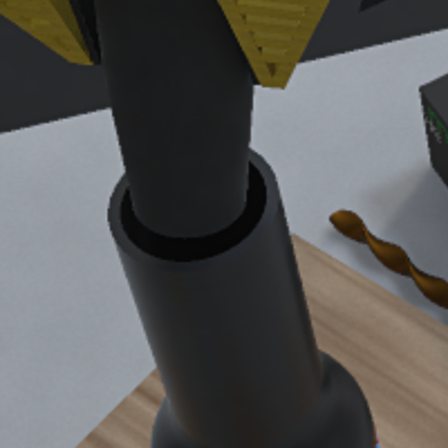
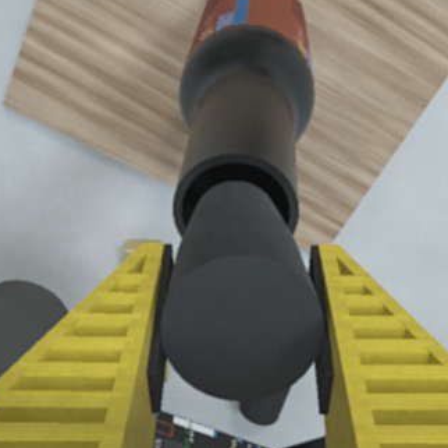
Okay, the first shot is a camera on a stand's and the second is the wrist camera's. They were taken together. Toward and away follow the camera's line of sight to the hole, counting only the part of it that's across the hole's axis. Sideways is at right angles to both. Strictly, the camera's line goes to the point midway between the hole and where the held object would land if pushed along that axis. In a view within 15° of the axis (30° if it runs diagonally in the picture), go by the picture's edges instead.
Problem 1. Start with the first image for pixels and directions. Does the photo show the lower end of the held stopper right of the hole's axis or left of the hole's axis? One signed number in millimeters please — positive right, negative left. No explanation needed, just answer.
-0.4
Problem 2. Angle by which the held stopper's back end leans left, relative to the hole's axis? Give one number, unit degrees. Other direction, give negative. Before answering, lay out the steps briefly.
Tip at (189, 200)
30 mm back along its center line: (176, 19)
If it were straight, that would be at (145, 49)
The difference has a component of 37.7 px right
At about 8.35 px/mm, that's 37.7 / 8.35 = 4.5 mm
Its back end leans asin(4.5 / 30) = 9° that way, so its tip points left
Answer: -9
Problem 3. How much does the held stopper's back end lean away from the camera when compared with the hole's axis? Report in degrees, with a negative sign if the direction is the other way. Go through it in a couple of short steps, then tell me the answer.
Tip at (189, 200)
30 mm back along its center line: (176, 19)
If it were straight, that would be at (145, 49)
The difference has a component of 24.7 px away from the camera
At about 5.92 px/mm, that's 24.7 / 5.92 = 4.2 mm
Its back end leans asin(4.2 / 30) = 8° that way, so its tip points towards the camera
Answer: 8
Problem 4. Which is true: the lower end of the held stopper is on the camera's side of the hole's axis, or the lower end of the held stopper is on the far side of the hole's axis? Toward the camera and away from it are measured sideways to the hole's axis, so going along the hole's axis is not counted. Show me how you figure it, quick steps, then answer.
The first image: tip at (189, 200), hole at (193, 202)
The second image: tip at (235, 221), hole at (235, 213)
Let g be the gap along the axis, d the offset away from the first image's camera, and s the offset to the right in the first image
s ≈ -0.4 mm
In the first image it looks 0.5 mm out along the axis: 0.64 g + 0.77 d = 0.5
In the second image it looks 1.5 mm out along the axis: 0.48 g - 0.74 d - 0.48 s = 1.5
Solving: g = 1.6 mm, d = -0.7 mm
Answer: camera's side
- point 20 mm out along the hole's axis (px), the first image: (165, 105)
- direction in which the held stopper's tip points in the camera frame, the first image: [-0.09, 0.78, 0.62]
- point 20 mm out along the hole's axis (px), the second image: (229, 275)
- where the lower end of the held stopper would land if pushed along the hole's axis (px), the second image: (235, 217)
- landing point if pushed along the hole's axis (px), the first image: (192, 207)
